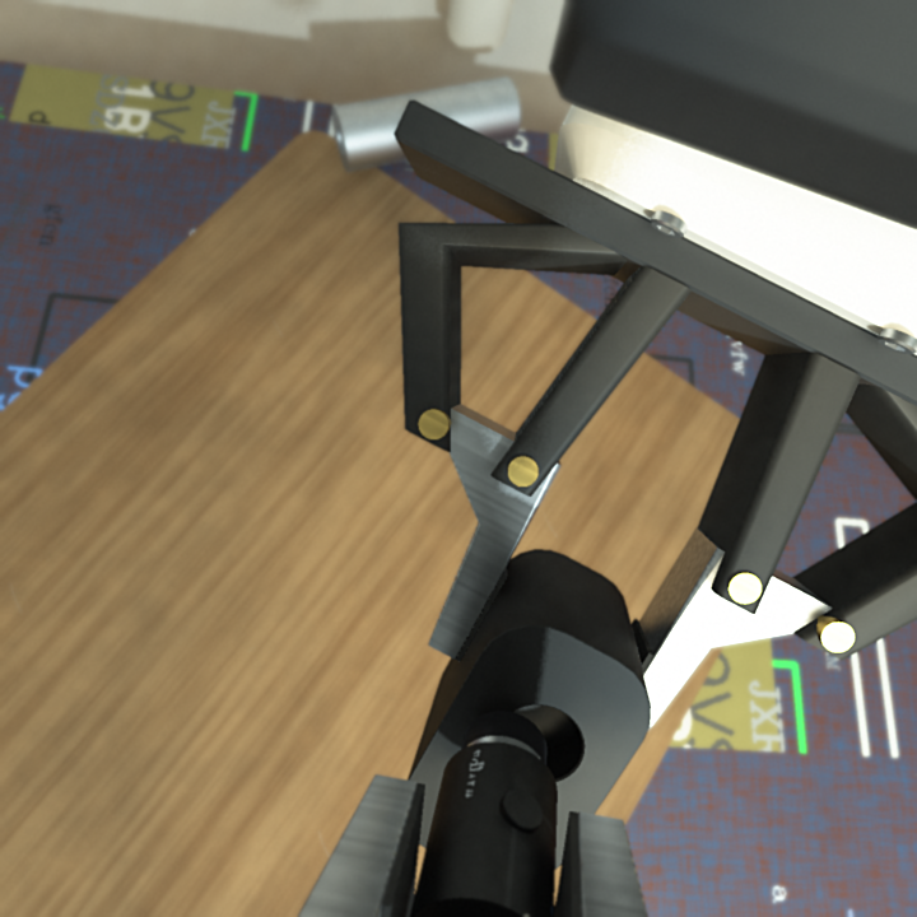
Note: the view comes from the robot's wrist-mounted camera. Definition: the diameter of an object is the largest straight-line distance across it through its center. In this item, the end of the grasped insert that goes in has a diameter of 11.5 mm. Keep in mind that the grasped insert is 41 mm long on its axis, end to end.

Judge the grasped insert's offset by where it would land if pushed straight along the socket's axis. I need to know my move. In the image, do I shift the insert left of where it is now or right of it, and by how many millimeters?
Right of it, 4.7 mm
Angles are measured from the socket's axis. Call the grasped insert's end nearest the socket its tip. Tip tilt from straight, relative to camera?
8° toward the camera.
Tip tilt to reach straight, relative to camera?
8° away from the camera.
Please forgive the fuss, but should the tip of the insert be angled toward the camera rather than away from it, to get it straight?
No
